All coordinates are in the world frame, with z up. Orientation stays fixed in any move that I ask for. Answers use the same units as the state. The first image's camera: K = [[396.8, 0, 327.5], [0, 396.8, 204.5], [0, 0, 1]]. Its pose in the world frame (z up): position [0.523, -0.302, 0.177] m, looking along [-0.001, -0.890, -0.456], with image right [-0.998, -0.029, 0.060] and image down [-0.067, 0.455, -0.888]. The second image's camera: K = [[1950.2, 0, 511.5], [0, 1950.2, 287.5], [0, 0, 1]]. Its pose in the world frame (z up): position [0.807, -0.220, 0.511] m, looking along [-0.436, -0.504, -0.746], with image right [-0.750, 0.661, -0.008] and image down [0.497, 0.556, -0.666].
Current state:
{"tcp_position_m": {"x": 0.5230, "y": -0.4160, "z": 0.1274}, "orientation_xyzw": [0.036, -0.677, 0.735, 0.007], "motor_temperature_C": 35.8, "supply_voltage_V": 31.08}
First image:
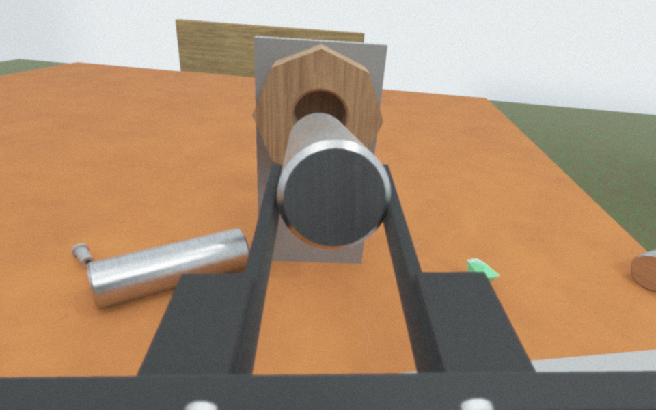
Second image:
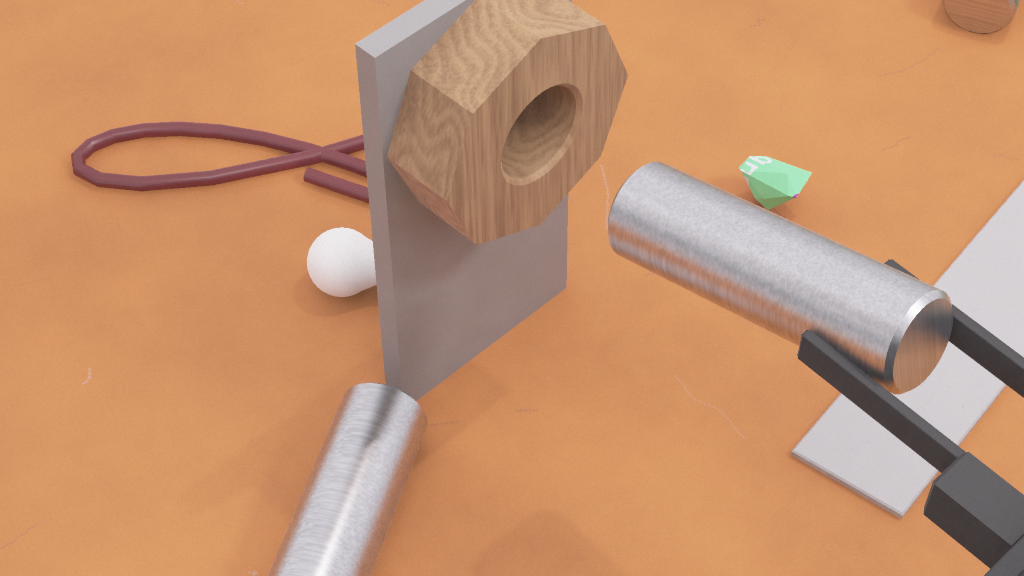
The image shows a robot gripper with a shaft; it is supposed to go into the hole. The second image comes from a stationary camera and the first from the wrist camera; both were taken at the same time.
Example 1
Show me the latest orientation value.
[0.036, -0.677, 0.735, 0.007]
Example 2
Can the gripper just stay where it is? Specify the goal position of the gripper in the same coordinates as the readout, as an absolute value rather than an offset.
{"x": 0.5230, "y": -0.4160, "z": 0.1274}
